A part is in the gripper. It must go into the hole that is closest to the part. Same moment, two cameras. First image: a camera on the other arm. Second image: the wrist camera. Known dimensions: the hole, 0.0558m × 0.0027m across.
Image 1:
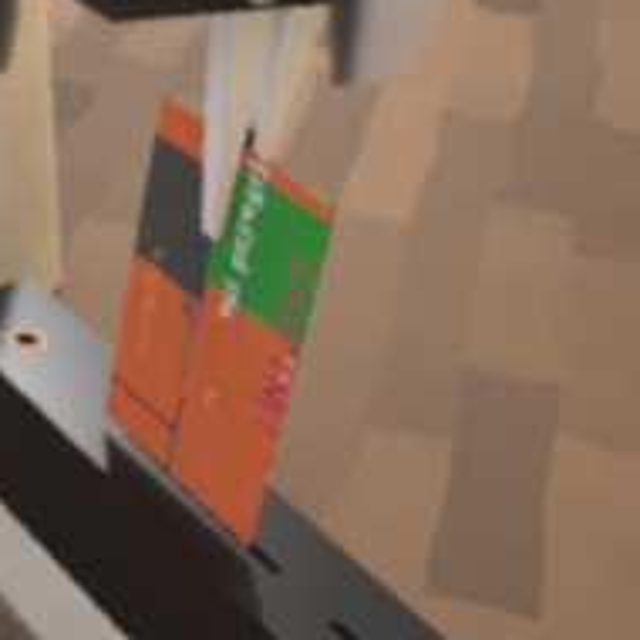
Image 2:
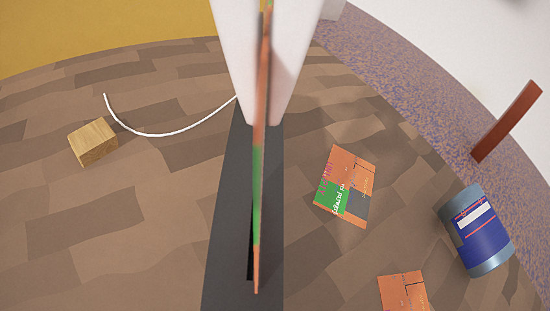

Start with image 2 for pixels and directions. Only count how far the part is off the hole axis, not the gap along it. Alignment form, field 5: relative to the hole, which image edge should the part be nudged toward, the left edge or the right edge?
Left edge

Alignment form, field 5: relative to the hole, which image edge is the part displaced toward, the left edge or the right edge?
Right edge

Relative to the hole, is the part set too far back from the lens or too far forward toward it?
Too far forward toward the lens, 7.1 mm.

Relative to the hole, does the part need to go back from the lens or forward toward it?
Back from the lens, 7.1 mm.

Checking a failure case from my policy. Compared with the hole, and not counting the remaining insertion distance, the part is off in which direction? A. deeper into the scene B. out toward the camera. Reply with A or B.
B
